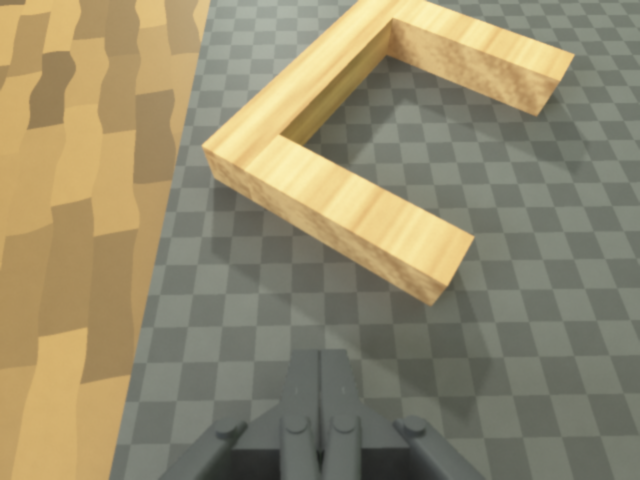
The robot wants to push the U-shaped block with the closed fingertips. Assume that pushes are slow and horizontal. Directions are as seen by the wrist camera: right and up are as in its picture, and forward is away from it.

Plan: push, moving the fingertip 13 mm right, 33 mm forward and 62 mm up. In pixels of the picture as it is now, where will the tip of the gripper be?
(352, 194)

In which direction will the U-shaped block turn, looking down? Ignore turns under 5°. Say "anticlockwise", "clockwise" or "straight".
straight
